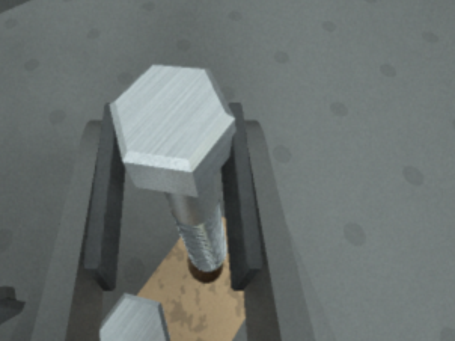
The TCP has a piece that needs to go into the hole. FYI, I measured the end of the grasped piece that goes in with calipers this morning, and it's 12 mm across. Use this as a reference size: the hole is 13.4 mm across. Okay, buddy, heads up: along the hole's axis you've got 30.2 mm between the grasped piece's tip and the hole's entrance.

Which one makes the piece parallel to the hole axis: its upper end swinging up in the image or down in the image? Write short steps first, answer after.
Tip at (207, 248)
50 mm back along its center line: (188, 181)
If it were straight, that would be at (211, 188)
The difference has a component of 7.7 px up in the image
At about 4.87 px/mm, that's 7.7 / 4.87 = 1.6 mm
Its upper end leans asin(1.6 / 50) = 2° that way, so its tip points down in the image
Answer: down
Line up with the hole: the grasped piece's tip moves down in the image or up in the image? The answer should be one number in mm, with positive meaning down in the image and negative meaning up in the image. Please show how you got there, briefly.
Tip at (207, 248), hole at (205, 261)
Gap along the axis ≈ 30.2 mm
Pushed straight in, it lands at (205, 270)
Its miss has a component of 9.2 px down in the image
Scale that way ≈ 3.3 px/mm
Offset = 9.2 / 3.3 = 2.8 mm
Answer: -2.8
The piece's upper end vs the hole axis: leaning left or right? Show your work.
Tip at (207, 248)
50 mm back along its center line: (188, 181)
If it were straight, that would be at (211, 188)
The difference has a component of 22.2 px left
At about 4.65 px/mm, that's 22.2 / 4.65 = 4.8 mm
Its upper end leans asin(4.8 / 50) = 6° that way, so its tip points right
Answer: left
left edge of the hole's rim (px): (187, 261)
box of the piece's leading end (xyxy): [188, 227, 226, 271]
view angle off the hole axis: 11°
